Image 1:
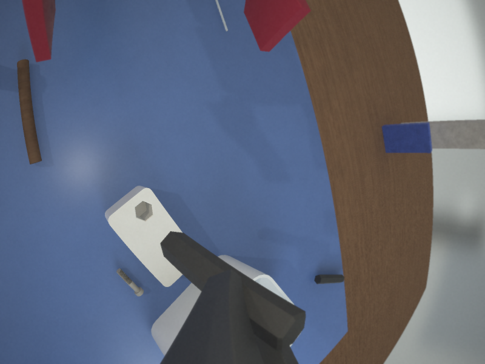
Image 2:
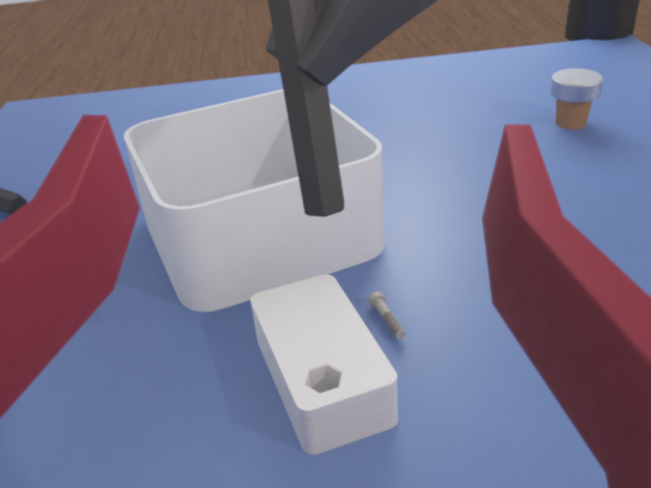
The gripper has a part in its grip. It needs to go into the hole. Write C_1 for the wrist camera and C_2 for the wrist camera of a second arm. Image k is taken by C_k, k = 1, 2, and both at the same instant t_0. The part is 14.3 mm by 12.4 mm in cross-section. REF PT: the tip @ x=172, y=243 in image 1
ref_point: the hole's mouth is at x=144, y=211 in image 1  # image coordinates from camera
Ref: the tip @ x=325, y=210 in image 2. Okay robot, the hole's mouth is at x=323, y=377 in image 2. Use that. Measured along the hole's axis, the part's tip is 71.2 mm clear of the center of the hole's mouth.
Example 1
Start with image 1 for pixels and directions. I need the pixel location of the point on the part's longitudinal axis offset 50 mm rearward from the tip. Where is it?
x=248, y=302

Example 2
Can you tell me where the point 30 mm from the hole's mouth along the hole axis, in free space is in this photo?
x=156, y=218

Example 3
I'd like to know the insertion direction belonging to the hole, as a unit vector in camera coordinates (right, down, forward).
[-0.59, -0.05, 0.81]

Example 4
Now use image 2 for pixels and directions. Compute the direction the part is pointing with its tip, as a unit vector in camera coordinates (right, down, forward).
[0.15, 0.91, 0.38]

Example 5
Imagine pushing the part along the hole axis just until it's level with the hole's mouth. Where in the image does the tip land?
x=339, y=372

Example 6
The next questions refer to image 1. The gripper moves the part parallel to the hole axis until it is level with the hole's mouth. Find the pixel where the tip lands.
x=137, y=216

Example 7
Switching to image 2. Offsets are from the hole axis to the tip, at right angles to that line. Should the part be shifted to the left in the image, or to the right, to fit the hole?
It should be shifted to the left.

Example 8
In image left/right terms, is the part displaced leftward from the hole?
No

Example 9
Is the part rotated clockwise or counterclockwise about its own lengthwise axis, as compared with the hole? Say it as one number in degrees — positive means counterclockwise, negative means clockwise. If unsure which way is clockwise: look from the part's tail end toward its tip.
9

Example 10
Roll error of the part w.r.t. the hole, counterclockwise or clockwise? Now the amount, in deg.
counterclockwise, 9°

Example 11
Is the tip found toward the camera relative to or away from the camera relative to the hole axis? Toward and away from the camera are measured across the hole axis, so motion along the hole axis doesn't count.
away

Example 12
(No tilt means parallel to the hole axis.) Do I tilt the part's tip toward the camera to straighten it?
No.

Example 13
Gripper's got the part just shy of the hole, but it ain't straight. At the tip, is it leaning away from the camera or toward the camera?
Toward

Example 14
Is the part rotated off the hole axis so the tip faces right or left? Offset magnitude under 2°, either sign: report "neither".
right

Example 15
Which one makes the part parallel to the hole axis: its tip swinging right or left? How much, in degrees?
left, 4°

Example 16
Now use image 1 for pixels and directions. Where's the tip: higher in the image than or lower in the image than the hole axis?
lower

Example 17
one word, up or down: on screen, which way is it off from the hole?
down

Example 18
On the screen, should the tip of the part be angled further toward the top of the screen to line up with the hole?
No

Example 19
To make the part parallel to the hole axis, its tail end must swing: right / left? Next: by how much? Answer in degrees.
left, 7°
